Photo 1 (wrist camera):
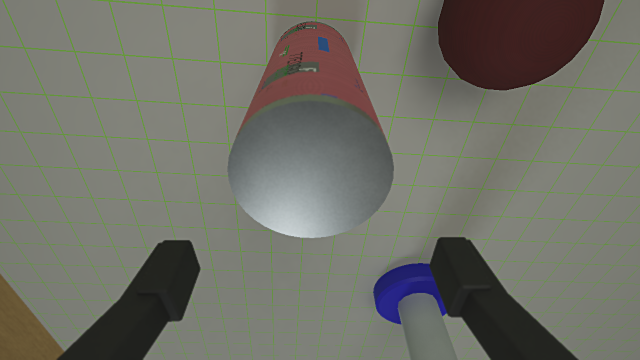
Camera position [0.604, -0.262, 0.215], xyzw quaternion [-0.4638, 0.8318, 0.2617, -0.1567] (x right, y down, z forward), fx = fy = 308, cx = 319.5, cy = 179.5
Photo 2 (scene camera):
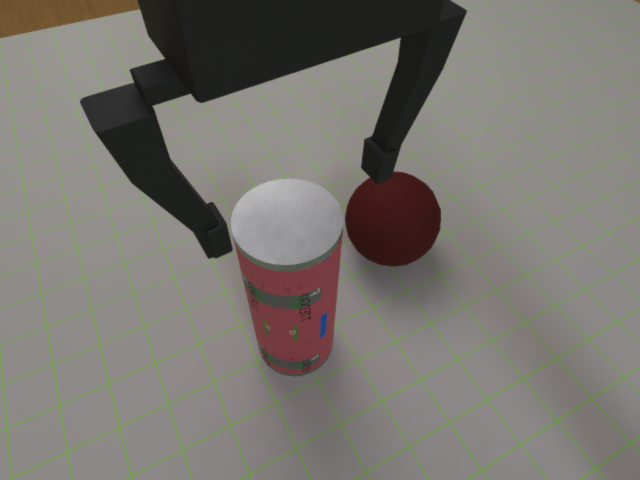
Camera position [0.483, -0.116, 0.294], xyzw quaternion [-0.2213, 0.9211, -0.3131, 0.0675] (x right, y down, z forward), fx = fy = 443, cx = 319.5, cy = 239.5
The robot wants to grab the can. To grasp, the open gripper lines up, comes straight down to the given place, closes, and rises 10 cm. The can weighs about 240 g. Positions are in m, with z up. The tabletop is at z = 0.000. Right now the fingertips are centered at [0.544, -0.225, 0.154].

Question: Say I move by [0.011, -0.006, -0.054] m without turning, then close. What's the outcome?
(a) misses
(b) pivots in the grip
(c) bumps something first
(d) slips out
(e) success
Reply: e
